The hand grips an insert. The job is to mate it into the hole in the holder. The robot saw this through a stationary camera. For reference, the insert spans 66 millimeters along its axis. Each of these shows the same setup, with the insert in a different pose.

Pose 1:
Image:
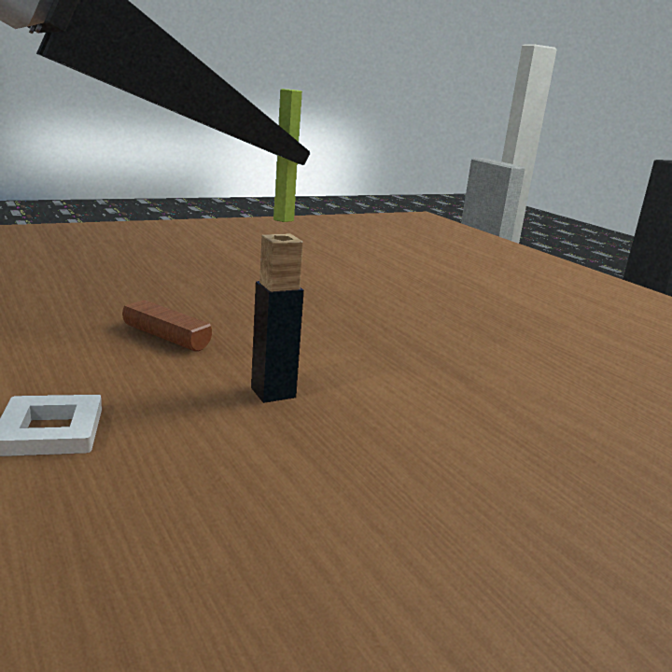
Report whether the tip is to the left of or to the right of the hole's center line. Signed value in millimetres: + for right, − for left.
0.0

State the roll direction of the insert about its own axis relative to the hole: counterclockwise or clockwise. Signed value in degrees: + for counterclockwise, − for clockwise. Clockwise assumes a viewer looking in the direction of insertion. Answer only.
0

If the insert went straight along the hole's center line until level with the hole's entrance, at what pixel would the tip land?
(282, 238)

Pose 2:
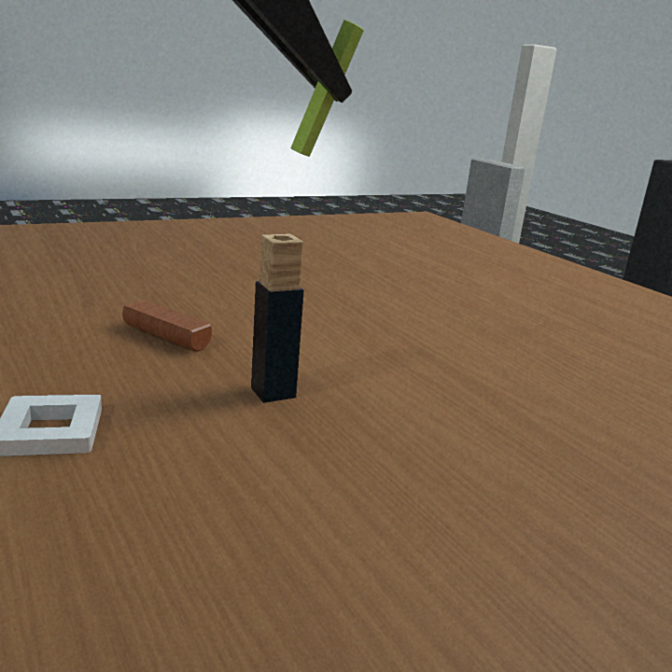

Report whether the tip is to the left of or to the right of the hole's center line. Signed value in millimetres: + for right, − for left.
+6.3

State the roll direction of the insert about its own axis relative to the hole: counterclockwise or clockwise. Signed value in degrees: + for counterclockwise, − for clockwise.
0

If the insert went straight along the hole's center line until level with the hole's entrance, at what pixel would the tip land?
(293, 239)

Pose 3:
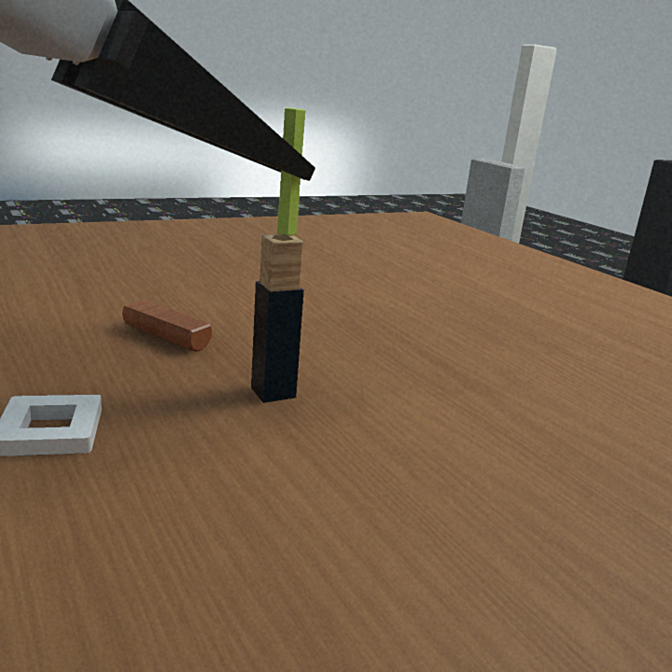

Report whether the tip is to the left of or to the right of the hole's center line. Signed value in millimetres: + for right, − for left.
+2.1

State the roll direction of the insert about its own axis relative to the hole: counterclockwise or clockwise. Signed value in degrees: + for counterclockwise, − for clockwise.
+1

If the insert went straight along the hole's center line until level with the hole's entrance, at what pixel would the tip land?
(286, 234)

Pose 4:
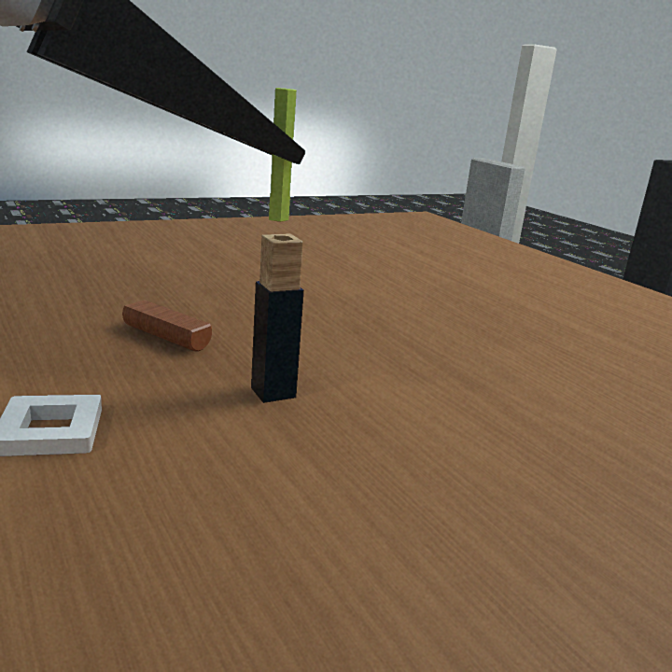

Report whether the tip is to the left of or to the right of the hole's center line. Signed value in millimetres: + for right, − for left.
-2.9

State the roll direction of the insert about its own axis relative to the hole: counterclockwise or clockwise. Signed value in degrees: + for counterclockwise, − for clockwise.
+9

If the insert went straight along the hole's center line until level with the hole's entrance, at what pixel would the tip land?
(276, 238)

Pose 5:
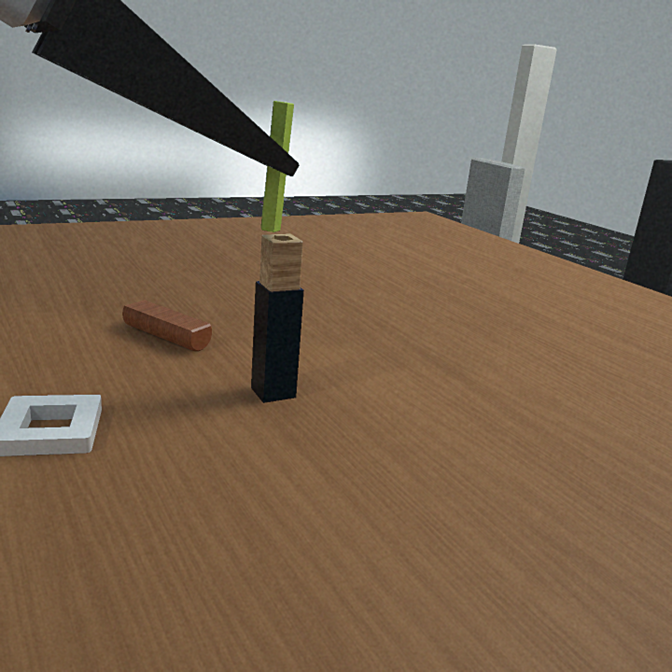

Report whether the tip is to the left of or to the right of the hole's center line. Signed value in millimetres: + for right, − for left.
-7.0

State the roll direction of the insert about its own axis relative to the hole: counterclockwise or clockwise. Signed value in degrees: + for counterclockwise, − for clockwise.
+18

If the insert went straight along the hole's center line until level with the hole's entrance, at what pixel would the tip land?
(269, 236)
